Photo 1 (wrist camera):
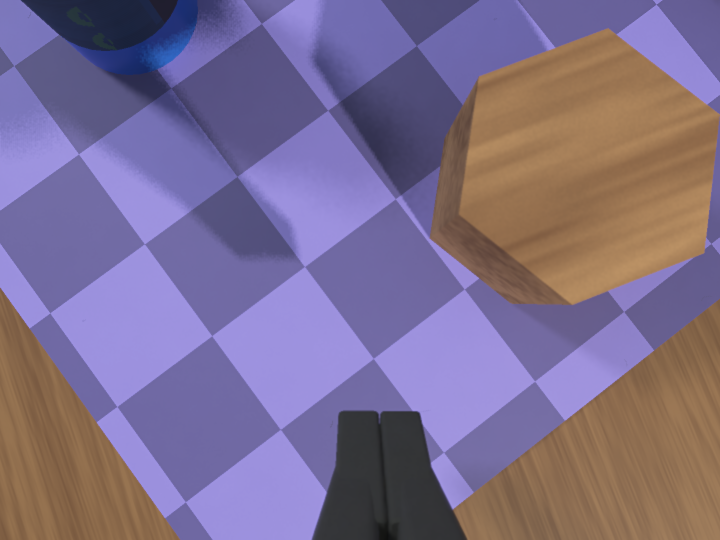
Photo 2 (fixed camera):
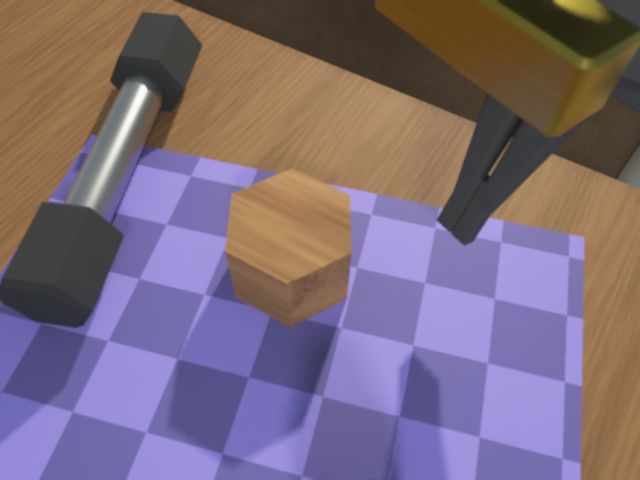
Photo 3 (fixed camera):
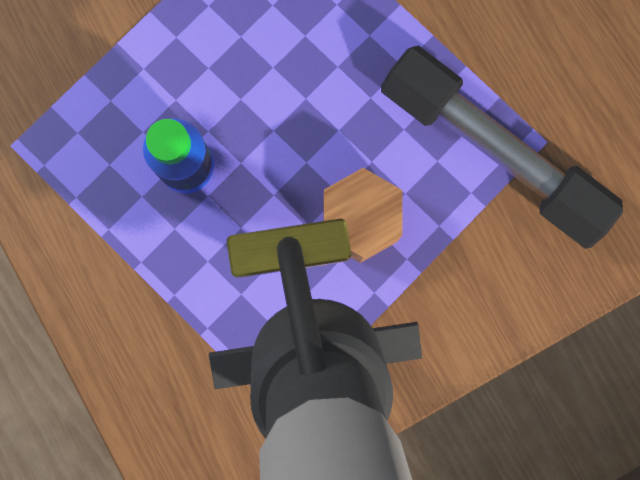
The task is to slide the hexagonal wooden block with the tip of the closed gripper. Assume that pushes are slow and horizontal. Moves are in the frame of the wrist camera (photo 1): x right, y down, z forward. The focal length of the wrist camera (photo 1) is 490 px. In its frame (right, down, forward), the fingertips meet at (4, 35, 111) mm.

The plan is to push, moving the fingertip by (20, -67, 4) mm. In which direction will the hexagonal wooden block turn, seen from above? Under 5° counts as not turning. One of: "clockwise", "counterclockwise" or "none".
clockwise
